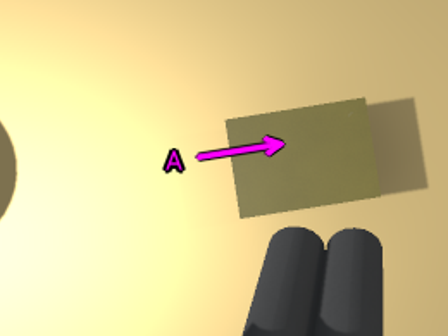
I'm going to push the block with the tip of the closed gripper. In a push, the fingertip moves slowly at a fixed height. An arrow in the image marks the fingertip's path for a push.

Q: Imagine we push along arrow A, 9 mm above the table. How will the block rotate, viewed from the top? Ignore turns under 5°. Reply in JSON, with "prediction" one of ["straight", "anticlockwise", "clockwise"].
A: {"prediction": "clockwise"}
